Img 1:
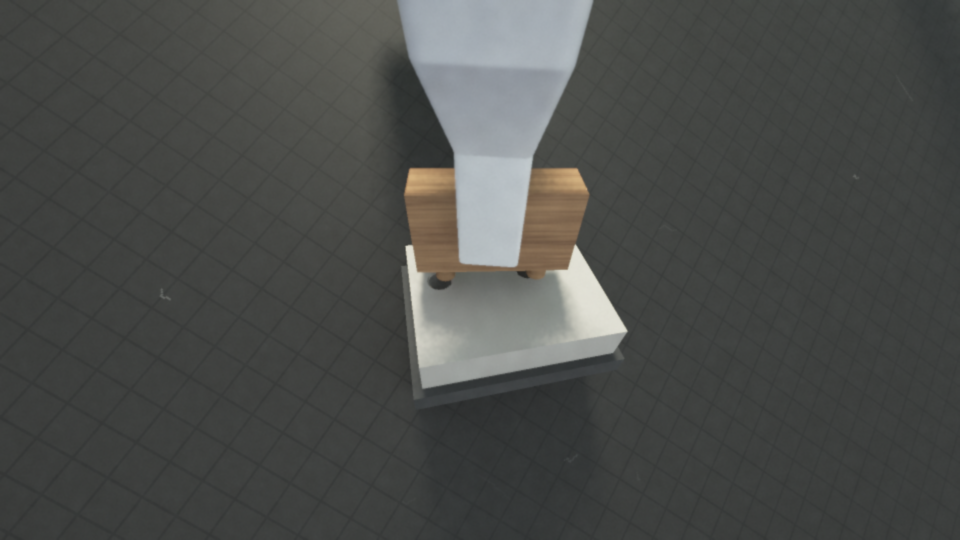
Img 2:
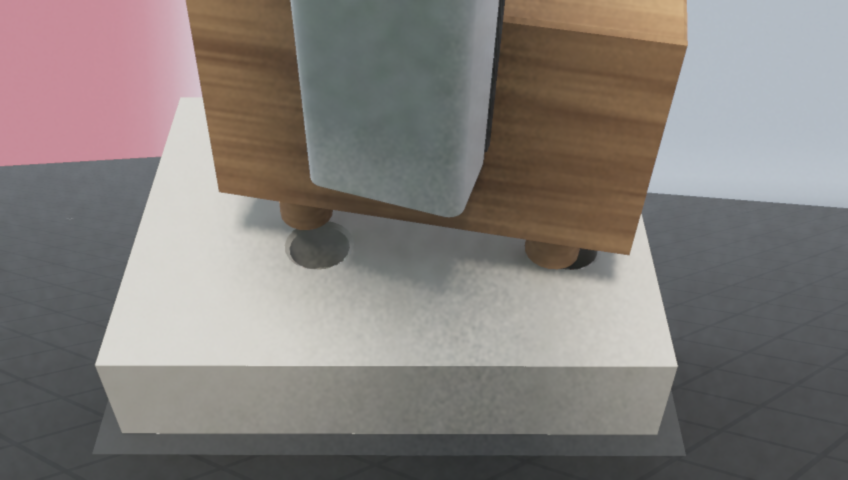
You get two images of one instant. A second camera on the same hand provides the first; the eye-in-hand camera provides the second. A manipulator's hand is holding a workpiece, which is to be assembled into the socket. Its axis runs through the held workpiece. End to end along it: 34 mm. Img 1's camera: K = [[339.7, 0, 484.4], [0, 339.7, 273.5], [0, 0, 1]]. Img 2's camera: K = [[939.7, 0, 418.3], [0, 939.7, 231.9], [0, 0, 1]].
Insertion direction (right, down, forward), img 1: [-0.07, 0.68, 0.73]
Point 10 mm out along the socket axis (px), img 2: [444, 180]
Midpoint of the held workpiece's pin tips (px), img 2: [427, 233]
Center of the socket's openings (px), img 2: [443, 244]
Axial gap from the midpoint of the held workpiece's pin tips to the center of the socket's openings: 0.8 mm
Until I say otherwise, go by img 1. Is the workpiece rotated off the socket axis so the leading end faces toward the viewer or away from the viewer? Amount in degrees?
Toward, 1°
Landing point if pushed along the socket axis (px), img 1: [490, 276]
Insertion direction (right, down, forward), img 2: [0.01, 0.72, 0.70]
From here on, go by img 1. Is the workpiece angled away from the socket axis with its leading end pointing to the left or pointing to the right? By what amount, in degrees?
Right, 2°
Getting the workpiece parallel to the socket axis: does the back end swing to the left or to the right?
Right
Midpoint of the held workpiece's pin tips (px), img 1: [490, 274]
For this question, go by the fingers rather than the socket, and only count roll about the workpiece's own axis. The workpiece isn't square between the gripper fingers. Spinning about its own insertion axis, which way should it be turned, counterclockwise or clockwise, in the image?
clockwise
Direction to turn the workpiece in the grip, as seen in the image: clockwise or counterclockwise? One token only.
clockwise
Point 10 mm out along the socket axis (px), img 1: [486, 252]
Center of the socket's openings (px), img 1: [484, 274]
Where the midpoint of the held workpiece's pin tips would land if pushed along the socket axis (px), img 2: [427, 238]
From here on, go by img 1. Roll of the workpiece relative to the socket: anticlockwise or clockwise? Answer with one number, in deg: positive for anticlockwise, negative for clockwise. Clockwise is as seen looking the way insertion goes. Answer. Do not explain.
-10
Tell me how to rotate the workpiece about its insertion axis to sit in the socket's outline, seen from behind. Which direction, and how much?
Counterclockwise, 10 degrees
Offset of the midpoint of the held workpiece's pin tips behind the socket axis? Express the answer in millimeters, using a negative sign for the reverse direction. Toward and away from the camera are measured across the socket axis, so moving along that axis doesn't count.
-0.4
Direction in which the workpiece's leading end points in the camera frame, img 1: [-0.03, 0.70, 0.72]
